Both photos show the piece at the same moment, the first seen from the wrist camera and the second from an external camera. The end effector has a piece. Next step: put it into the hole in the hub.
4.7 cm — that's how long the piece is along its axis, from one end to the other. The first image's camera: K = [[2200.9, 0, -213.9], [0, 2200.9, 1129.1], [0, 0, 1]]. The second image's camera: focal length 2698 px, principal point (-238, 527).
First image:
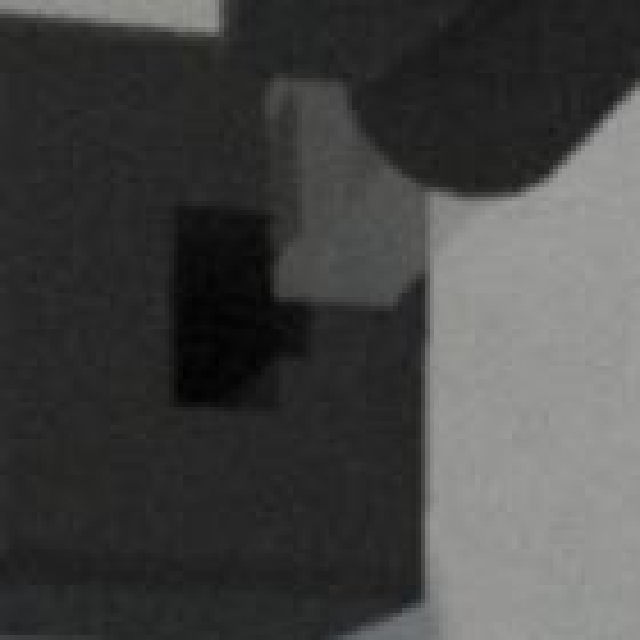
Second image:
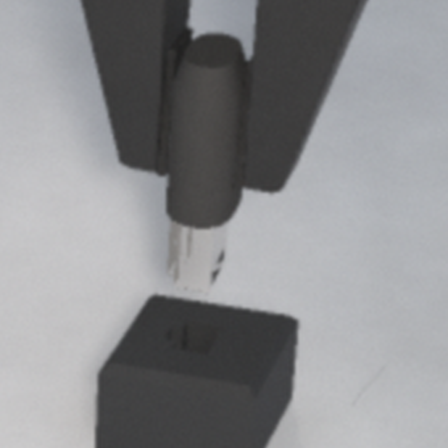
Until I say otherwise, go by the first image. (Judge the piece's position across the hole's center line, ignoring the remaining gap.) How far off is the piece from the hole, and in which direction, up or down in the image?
1.2 mm up

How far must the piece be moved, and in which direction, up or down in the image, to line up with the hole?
1.2 mm down

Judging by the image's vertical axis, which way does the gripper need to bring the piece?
Down

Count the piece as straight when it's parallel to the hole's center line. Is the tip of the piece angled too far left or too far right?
Too far right

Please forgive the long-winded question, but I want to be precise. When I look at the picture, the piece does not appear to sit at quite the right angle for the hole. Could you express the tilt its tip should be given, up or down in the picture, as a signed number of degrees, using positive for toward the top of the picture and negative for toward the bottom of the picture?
+8°

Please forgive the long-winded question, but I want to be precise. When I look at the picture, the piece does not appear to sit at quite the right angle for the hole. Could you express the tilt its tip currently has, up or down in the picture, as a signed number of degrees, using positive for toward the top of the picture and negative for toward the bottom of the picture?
-8°
